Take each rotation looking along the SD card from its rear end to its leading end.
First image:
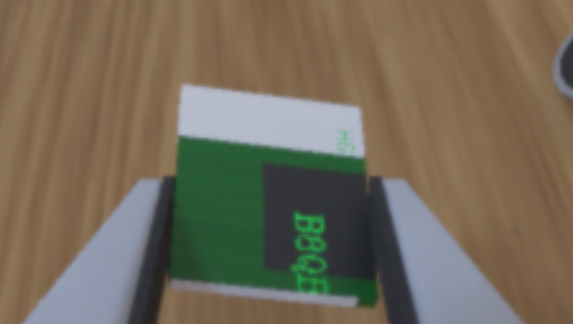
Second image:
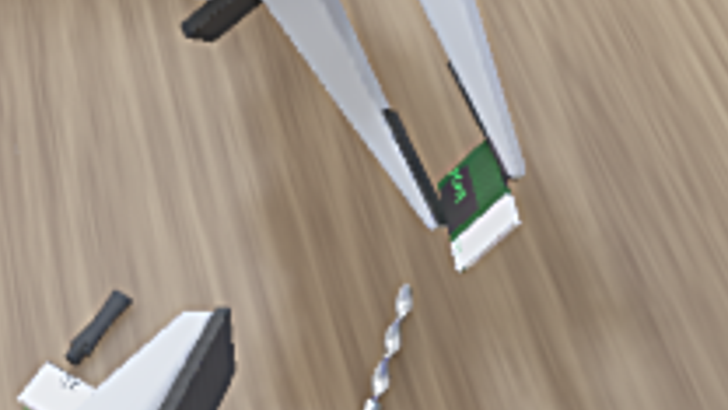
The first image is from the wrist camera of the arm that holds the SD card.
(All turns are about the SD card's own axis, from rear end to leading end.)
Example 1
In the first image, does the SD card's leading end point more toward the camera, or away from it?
away

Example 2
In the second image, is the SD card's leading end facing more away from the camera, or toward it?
toward

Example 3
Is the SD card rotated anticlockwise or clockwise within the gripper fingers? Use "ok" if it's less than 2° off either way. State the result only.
clockwise
